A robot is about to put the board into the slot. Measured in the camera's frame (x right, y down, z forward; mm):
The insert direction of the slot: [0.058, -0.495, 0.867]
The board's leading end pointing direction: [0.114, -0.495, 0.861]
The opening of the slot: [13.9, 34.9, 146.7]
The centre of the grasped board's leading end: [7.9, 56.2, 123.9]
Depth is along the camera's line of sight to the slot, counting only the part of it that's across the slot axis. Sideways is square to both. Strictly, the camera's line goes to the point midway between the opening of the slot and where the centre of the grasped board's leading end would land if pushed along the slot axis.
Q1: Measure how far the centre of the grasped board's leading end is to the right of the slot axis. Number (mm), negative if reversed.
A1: -5

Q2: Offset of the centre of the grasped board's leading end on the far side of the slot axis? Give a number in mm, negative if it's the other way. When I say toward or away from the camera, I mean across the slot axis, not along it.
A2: 7

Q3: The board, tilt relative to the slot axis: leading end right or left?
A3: Right
